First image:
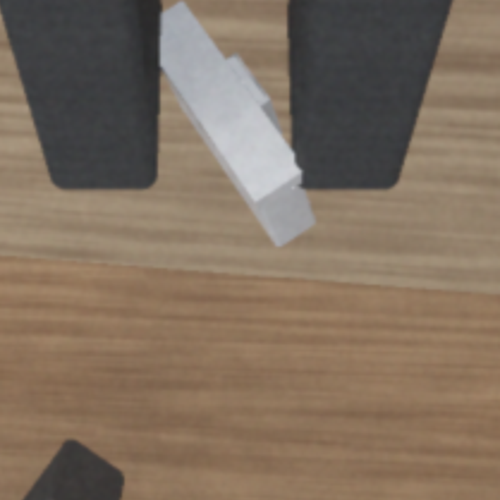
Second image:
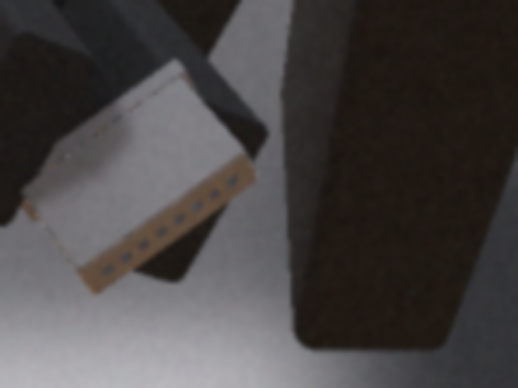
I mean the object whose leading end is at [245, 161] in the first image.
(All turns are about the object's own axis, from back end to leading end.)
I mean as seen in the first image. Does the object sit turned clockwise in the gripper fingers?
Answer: no

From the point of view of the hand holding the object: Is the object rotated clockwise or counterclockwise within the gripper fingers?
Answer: counterclockwise

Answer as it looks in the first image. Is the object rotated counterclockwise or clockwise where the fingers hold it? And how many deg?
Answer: counterclockwise, 31.8°

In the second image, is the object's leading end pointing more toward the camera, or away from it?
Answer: toward

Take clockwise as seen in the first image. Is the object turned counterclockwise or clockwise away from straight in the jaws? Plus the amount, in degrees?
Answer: counterclockwise, 31.8°
